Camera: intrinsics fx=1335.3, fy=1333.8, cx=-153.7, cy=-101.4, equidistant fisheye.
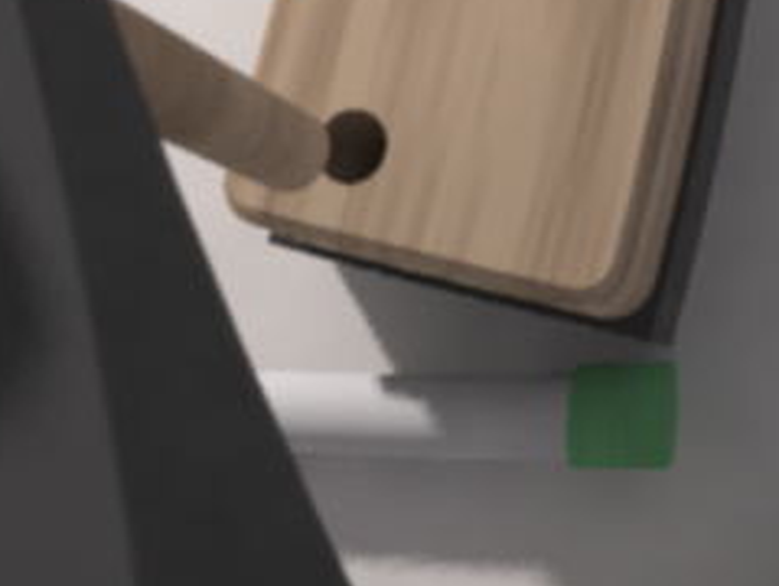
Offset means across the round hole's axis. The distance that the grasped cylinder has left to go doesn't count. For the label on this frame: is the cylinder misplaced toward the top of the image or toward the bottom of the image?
Bottom
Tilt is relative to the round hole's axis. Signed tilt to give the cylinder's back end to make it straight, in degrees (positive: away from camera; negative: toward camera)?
-1.8°
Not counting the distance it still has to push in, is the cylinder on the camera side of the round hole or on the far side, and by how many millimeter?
On the camera side, 2.0 mm.
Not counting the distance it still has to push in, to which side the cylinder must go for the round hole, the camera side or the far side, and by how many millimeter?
To the far side, 2.0 mm.
